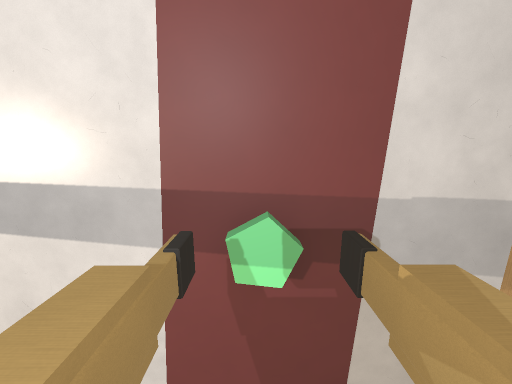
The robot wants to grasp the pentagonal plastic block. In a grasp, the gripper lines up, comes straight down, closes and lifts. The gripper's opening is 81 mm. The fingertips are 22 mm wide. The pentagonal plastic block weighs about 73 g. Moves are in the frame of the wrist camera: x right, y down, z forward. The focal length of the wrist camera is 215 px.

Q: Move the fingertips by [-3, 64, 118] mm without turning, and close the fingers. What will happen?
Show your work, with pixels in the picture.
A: Open fingertips: [222, 280] and [296, 280]
Their height above the table: 7 mm
Way in: clear.
The fingers overlap it by 13 mm from their tips.
Width at the pads: 55 mm
Once gripped, the pads press on it about 20° from head-on.
Weight: about 73 g
Center of mass: [262, 251], 31 mm horizontally from the middle of where it's gripped
The pads can hold that.
Answer: It's held firmly, and lifts cleanly.

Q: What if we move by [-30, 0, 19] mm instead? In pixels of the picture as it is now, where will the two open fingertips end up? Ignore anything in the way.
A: [156, 243] and [281, 243]

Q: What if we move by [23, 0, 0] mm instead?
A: [236, 252] and [382, 251]

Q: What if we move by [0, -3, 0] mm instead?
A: [194, 247] and [340, 246]

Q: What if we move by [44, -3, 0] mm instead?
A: [274, 246] and [420, 246]

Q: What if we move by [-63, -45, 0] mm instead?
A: [80, 171] and [227, 171]

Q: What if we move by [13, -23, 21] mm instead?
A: [223, 208] and [347, 208]

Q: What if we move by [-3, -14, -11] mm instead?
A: [181, 230] and [342, 229]
